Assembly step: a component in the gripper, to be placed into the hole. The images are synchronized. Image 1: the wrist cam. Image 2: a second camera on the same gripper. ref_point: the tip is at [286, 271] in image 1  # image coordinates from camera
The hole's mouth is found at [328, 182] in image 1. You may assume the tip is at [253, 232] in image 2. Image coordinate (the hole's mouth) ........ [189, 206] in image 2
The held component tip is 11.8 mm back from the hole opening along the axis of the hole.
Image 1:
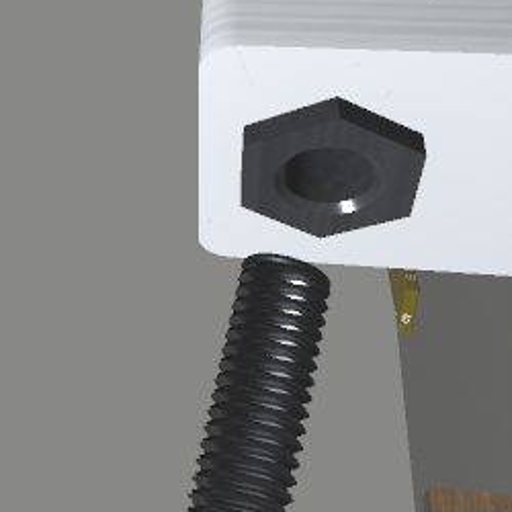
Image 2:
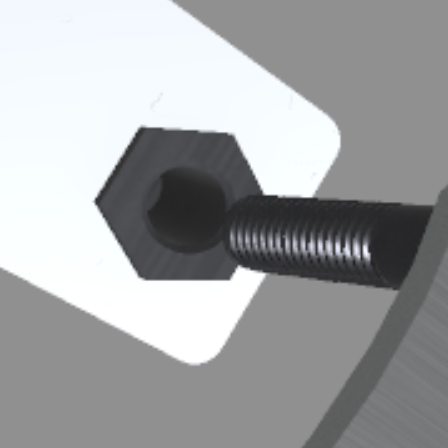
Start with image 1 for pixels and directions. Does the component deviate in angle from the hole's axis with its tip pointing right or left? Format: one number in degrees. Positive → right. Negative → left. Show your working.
Tip at [286, 271]
20 mm back along its center line: [247, 462]
If it were straight, that would be at [292, 459]
The difference has a component of 47.0 px left
At about 10.62 px/mm, that's 47.0 / 10.62 = 4.4 mm
Its rear end leans asin(4.4 / 20) = 13° that way, so its tip points right
So: 13
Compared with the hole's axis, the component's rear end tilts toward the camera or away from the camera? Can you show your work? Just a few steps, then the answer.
If it were straight, the component would be seen about 58° from end-on
It's seen about 69° from end-on
Its rear end leans 69 - 58 = 11° away from the camera, so its tip points toward the camera
So: away
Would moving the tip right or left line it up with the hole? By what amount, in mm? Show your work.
Tip at [286, 271], hole at [328, 182]
Gap along the axis ≈ 11.8 mm
Pushed straight in, it lands at [283, 184]
Its miss has a component of 45.0 px left
Scale that way ≈ 8.7 px/mm
Offset = 45.0 / 8.7 = 5.2 mm
So: 5.2 mm right
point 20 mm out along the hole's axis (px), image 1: [340, 341]
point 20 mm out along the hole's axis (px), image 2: [237, 225]
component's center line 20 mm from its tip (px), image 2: [353, 242]
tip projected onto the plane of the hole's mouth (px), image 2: [224, 221]
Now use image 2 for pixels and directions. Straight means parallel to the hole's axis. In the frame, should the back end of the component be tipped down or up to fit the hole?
down
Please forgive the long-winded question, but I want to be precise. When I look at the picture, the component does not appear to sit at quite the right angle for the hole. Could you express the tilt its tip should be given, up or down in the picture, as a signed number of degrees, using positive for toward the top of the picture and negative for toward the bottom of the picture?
+9°
